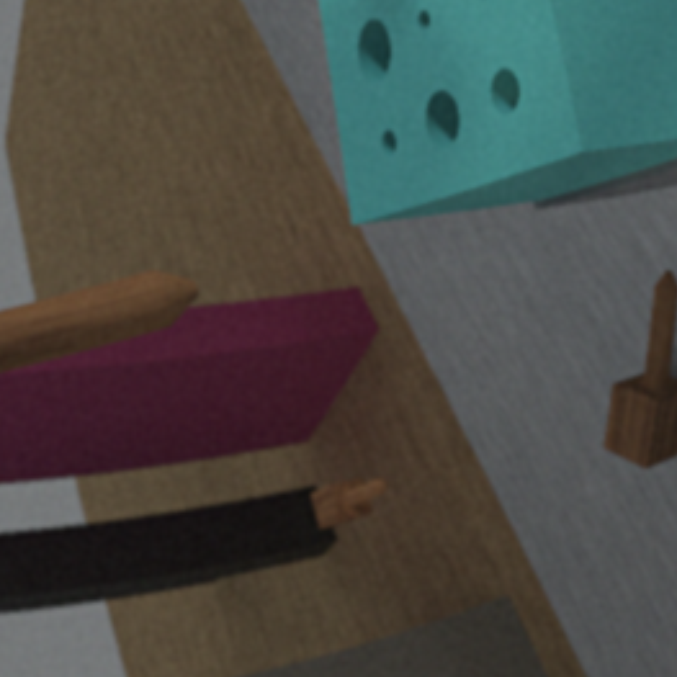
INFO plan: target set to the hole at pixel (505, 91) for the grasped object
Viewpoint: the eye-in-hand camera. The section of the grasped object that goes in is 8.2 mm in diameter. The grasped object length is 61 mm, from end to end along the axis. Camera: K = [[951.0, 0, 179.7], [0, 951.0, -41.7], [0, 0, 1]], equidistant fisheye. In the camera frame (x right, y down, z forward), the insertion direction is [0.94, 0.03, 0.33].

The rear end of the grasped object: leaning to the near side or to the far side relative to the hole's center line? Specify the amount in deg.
10° to the far side

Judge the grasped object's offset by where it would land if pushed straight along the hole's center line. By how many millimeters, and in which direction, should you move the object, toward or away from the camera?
12 mm away from the camera

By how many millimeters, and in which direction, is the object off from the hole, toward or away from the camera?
12 mm toward the camera

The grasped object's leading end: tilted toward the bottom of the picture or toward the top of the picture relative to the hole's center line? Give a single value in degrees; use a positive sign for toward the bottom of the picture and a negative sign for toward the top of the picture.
-13

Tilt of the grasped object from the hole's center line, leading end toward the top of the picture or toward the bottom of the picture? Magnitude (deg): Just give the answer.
13° up

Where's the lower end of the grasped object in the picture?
(196, 287)

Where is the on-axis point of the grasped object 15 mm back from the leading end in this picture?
(90, 318)

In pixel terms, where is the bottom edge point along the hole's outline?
(507, 114)

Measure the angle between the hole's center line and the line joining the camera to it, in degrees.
51

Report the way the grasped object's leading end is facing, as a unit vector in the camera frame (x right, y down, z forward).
[0.95, -0.22, 0.22]

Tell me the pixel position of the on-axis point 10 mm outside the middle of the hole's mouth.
(461, 93)

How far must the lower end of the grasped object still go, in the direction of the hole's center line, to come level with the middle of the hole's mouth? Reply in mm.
66 mm

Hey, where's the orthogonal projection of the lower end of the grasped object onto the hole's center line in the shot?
(157, 105)

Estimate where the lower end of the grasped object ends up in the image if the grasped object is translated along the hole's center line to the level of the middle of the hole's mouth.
(563, 236)
